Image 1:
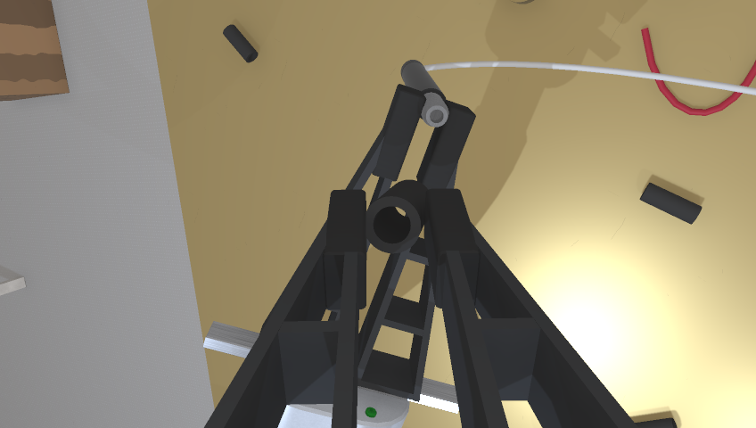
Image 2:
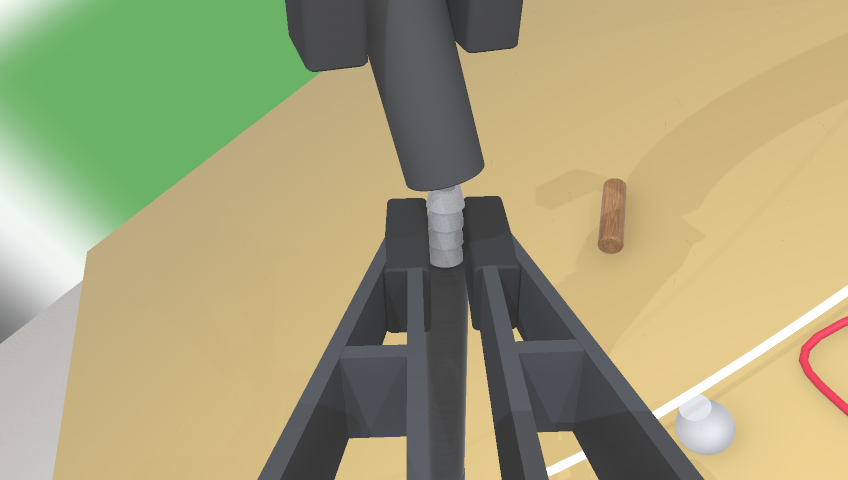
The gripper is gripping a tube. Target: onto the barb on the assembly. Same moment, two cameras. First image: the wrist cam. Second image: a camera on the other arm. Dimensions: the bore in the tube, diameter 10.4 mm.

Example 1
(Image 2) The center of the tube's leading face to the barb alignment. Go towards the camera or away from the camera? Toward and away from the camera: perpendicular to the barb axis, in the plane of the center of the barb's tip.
Away
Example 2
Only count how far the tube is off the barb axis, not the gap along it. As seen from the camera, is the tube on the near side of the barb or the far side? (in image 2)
near
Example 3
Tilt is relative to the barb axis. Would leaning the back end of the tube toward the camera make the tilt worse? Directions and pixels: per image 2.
No
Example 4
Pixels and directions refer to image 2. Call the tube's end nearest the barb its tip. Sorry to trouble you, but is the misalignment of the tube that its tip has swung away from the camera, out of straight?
No
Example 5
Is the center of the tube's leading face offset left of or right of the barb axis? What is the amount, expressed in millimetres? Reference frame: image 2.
0.0 mm
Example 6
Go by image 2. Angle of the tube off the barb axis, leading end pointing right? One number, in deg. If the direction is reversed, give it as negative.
14
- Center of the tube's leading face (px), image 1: [409, 202]
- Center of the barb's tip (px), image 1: [436, 116]
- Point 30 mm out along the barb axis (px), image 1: [447, 136]
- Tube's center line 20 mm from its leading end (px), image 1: [402, 211]
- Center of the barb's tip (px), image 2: [445, 187]
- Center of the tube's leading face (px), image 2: [445, 175]
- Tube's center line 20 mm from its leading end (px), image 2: [418, 75]
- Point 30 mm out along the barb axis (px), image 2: [445, 68]
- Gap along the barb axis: 17.1 mm
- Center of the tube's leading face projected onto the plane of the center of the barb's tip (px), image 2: [445, 248]
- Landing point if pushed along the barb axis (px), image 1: [406, 186]
